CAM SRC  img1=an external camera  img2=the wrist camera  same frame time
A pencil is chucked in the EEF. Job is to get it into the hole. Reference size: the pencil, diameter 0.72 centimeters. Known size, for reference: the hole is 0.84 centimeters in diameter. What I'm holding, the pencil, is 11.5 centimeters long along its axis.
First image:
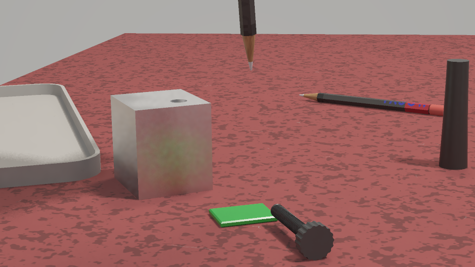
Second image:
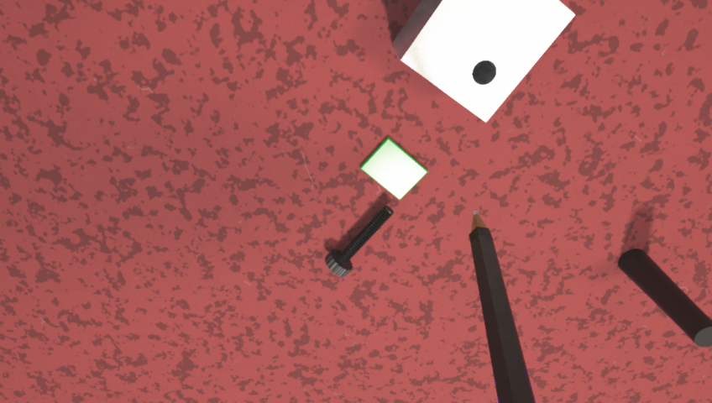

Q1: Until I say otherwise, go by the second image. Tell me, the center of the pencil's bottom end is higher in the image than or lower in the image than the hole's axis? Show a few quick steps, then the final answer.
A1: Leading end at (475, 210), hole at (484, 72)
Gap along the axis ≈ 18.7 mm
Pushed straight in, it lands at (463, 188)
Its miss has a component of 116.3 px down in the image
Scale that way ≈ 2.68 px/mm
Offset = 116.3 / 2.68 = 43.4 mm
Answer: Lower
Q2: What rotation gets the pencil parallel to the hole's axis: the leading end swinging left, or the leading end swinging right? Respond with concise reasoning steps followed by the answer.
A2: Leading end at (475, 210)
50 mm back along its center line: (495, 305)
If it were straight, that would be at (523, 304)
The difference has a component of 27.2 px left
At about 4.07 px/mm, that's 27.2 / 4.07 = 6.7 mm
Its back end leans asin(6.7 / 50) = 8° that way, so its leading end points right
Answer: Left
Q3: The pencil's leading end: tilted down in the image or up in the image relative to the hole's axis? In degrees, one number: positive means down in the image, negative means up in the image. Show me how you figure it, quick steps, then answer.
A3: Leading end at (475, 210)
50 mm back along its center line: (495, 305)
If it were straight, that would be at (523, 304)
The difference has a component of 2.1 px down in the image
At about 3.3 px/mm, that's 2.1 / 3.3 = 0.6 mm
Its back end leans asin(0.6 / 50) = 1° that way, so its leading end points up in the image
Answer: -1
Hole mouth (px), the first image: (178, 100)
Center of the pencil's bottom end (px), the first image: (251, 70)
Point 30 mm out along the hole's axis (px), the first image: (176, 39)
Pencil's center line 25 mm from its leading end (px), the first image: (247, 16)
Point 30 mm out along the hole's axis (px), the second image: (511, 91)
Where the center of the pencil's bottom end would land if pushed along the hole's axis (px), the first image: (251, 110)
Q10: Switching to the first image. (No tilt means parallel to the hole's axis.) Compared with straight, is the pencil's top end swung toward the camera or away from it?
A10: The top end is swung toward the camera.
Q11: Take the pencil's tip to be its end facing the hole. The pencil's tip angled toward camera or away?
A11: away
